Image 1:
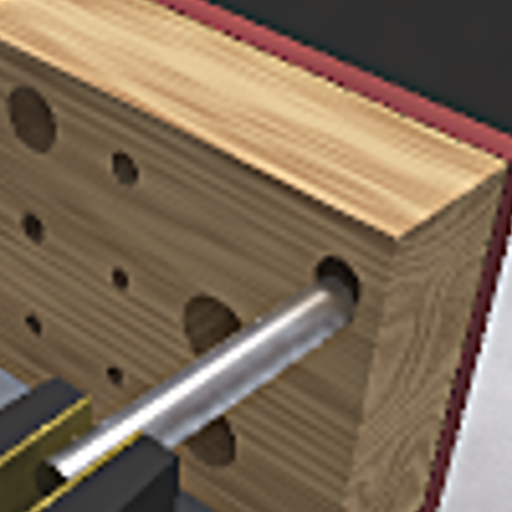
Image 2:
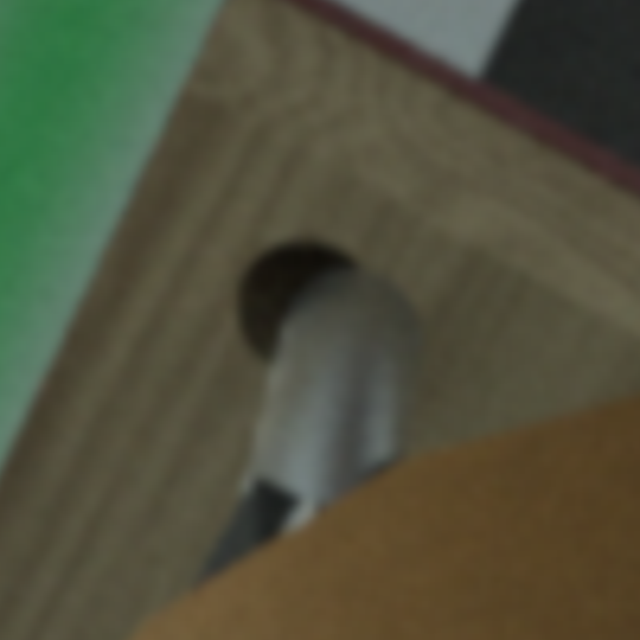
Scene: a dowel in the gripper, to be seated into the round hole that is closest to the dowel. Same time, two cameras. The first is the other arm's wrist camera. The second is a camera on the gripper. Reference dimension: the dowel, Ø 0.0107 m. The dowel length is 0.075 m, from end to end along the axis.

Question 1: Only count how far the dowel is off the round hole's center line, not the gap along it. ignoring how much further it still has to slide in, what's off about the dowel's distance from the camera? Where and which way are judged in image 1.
it's too far
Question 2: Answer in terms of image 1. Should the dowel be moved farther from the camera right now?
No
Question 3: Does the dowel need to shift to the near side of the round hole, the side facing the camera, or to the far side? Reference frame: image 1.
near
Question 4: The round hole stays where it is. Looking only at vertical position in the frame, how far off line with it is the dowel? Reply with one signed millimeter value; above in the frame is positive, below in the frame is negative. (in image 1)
-2.4 mm
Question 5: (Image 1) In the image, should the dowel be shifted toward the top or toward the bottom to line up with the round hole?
Toward the top
